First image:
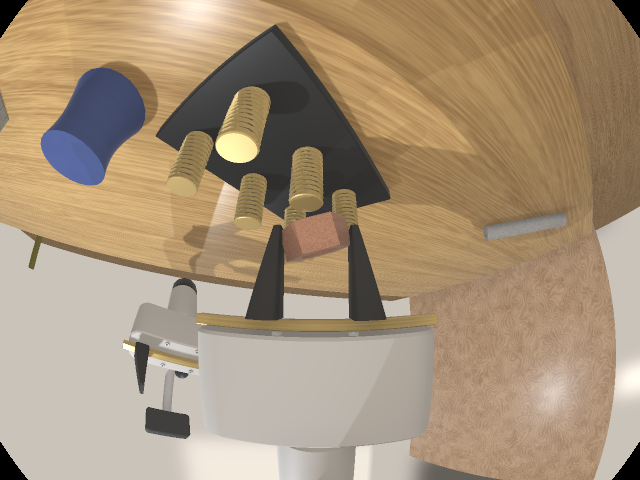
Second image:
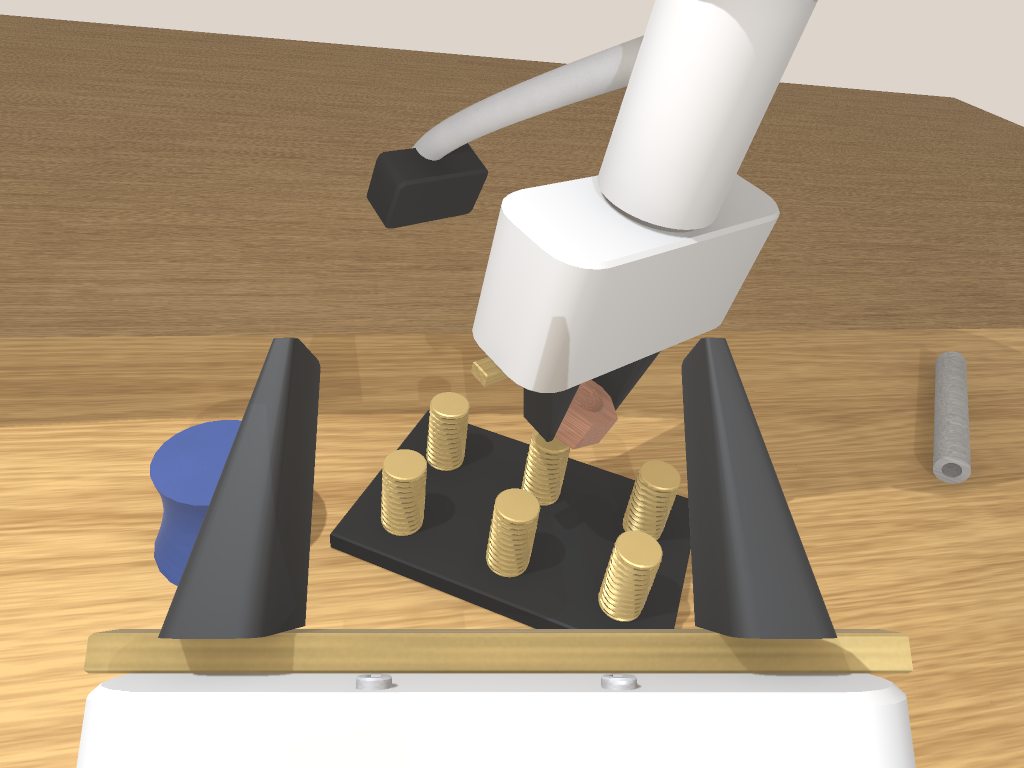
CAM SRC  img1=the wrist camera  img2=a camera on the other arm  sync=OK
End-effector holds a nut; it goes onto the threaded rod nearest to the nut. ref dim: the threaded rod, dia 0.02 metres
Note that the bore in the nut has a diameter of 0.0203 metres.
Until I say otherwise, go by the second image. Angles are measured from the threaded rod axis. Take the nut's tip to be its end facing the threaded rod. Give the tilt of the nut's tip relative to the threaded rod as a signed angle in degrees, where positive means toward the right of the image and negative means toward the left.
-20.4°

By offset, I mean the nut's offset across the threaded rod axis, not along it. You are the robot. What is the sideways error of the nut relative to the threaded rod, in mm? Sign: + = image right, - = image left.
+4.6 mm

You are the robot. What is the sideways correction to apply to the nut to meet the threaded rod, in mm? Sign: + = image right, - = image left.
-4.6 mm
